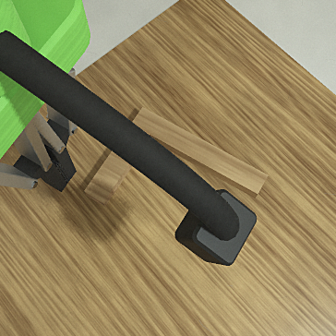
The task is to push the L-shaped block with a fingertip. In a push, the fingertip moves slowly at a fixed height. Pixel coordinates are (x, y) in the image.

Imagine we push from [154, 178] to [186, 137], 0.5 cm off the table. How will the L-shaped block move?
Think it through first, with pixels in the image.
In the image, it goes mostly up.
The center of mass is at [168, 156].
The push's line passes through the center of mass.
Pushing up, through the center of mass, slides it with almost no turn.
Answer: It slides along with almost no turn.
